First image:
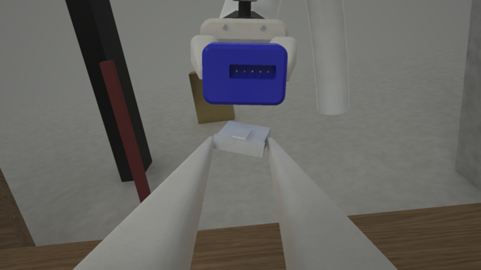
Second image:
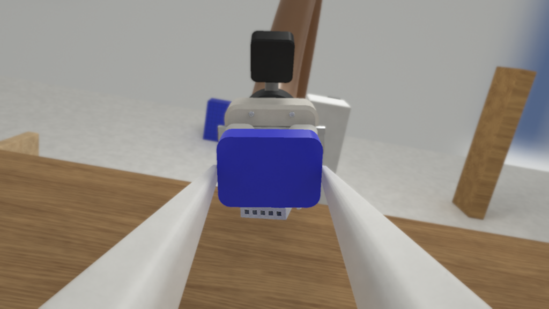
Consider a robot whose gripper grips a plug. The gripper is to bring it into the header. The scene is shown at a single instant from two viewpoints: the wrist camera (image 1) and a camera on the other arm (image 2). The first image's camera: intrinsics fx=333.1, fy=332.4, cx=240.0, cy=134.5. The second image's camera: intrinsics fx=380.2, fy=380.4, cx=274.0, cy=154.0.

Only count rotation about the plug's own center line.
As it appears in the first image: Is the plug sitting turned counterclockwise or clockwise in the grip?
clockwise

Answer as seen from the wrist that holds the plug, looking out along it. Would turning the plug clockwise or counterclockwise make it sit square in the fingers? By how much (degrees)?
4 degrees counterclockwise

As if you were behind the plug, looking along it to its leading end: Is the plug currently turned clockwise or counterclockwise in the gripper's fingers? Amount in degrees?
4 degrees clockwise

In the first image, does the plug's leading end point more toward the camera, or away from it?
away

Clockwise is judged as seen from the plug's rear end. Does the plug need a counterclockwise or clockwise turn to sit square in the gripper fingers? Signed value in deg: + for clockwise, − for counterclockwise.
-4
